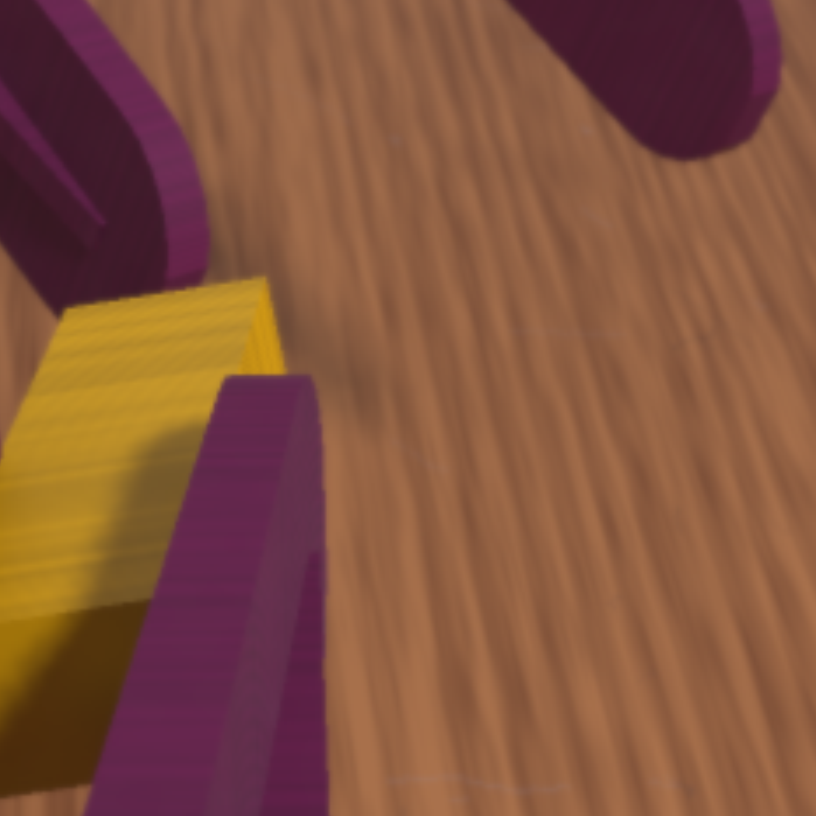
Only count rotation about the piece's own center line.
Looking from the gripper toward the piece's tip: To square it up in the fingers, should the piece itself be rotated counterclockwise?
no
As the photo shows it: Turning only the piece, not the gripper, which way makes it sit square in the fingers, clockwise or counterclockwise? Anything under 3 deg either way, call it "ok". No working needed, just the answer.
clockwise
